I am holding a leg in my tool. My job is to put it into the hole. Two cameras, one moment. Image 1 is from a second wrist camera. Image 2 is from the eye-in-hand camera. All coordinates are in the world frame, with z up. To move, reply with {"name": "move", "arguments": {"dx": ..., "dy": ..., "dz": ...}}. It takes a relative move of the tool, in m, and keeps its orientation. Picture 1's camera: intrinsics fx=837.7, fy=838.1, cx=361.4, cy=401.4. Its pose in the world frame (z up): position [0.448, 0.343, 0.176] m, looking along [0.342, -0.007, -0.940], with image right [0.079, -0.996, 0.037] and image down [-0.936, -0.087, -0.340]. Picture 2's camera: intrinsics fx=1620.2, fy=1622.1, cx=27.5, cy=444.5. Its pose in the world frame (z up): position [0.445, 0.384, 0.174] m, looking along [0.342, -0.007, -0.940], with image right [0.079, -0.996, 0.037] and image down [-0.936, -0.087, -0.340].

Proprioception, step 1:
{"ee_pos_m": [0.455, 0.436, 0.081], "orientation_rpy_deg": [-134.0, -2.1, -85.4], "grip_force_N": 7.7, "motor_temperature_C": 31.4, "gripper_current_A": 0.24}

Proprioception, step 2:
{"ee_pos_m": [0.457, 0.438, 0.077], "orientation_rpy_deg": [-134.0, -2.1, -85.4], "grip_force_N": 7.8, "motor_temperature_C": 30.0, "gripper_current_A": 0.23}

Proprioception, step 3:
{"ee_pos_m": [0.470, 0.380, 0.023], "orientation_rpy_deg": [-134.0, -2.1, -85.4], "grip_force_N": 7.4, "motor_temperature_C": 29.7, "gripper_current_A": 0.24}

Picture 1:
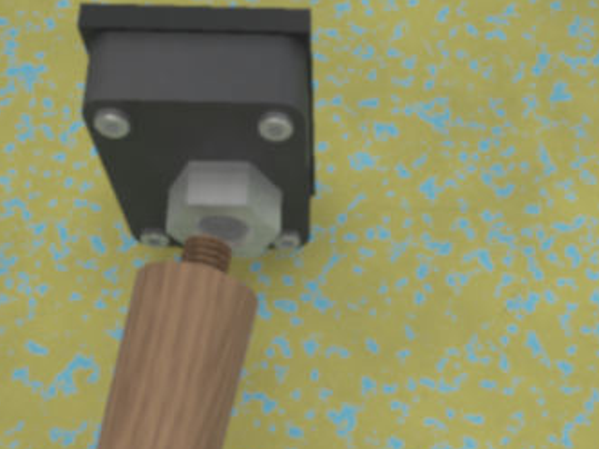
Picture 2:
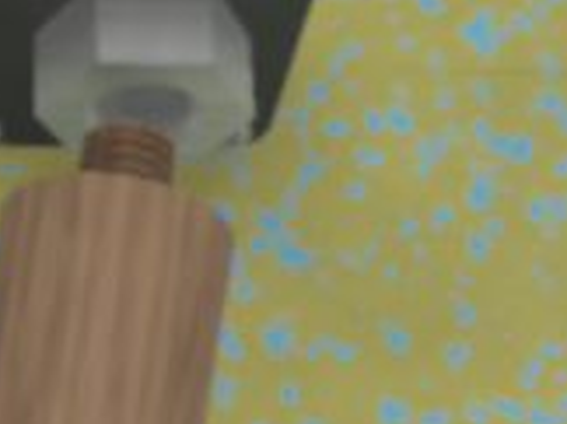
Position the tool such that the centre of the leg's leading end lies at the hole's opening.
{"name": "move", "arguments": {"dx": 0.005, "dy": -0.002, "dz": -0.003}}
